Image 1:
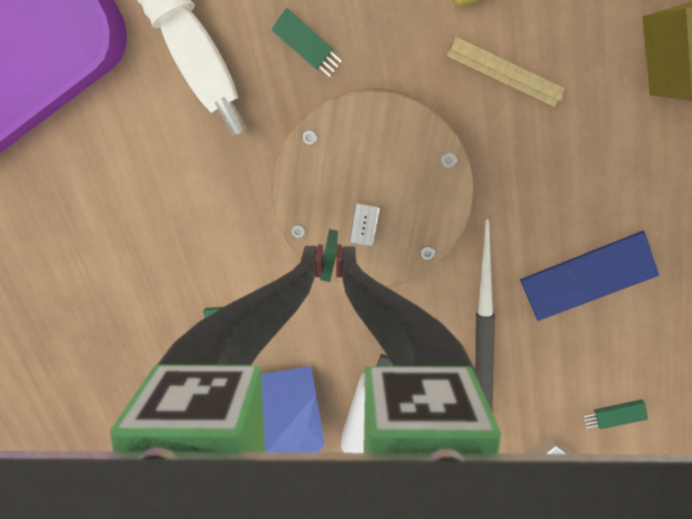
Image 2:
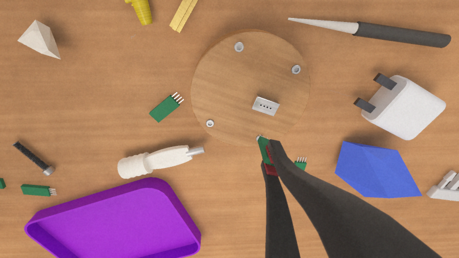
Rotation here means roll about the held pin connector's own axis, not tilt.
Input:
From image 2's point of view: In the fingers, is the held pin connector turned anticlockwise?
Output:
No
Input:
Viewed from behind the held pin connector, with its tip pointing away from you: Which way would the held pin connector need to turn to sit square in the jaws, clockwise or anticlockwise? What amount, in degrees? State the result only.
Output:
Anticlockwise, 12°
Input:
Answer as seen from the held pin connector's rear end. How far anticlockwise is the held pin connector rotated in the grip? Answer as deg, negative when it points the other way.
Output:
-12
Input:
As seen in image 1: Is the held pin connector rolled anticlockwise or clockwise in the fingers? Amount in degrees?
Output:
Clockwise, 12°
